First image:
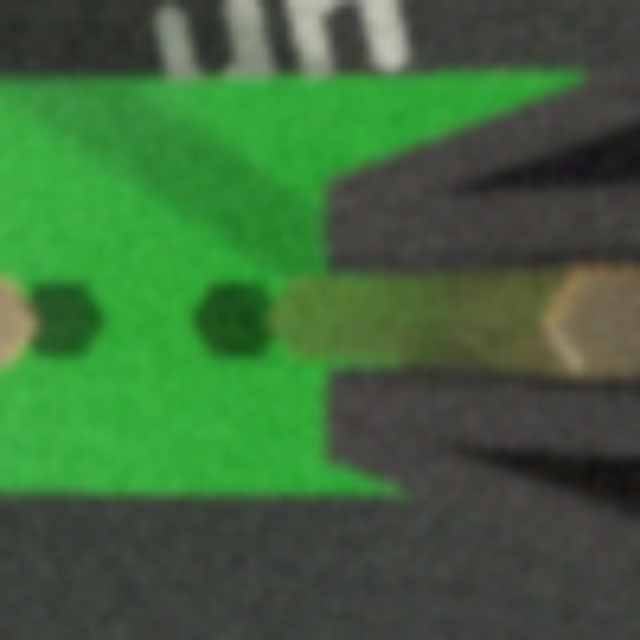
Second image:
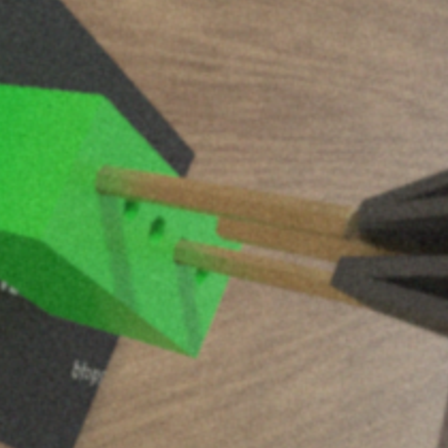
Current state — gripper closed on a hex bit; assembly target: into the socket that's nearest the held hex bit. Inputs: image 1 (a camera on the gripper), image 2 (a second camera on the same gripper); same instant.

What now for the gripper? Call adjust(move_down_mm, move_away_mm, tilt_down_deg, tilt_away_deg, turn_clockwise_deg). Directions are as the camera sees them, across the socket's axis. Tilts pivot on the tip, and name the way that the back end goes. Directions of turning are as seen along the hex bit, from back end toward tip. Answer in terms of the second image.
adjust(-0.1, 0.1, 0, 0, 0)
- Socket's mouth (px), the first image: (237, 320)
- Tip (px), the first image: (312, 317)
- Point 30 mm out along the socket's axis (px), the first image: (390, 320)
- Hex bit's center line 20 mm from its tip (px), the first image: (428, 319)
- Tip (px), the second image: (222, 224)
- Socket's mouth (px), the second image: (131, 206)
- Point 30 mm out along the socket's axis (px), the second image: (317, 242)
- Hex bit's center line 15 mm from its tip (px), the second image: (322, 244)
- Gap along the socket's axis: 15.8 mm
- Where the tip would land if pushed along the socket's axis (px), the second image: (131, 206)
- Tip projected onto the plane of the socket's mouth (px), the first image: (239, 318)
